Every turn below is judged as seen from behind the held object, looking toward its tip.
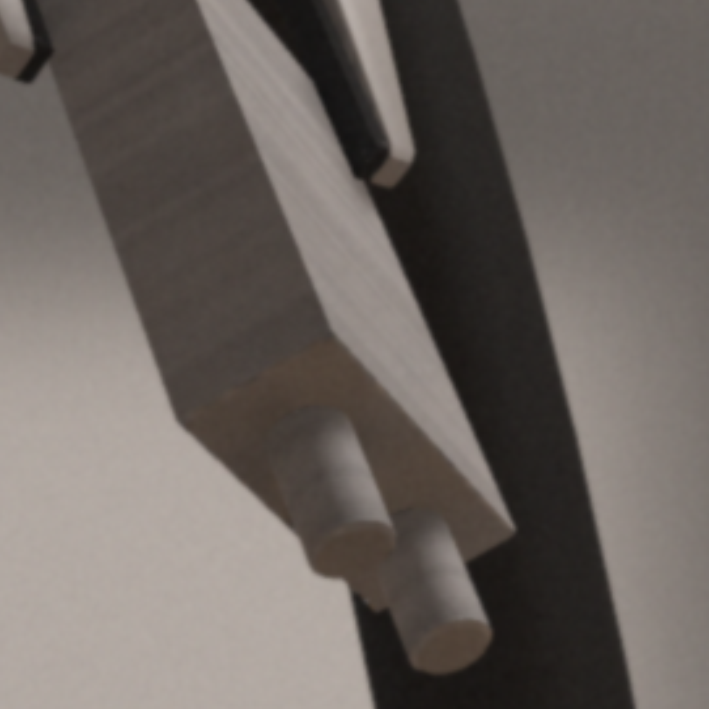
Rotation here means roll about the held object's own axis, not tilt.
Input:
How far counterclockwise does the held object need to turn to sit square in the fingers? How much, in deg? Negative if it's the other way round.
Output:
-27.9
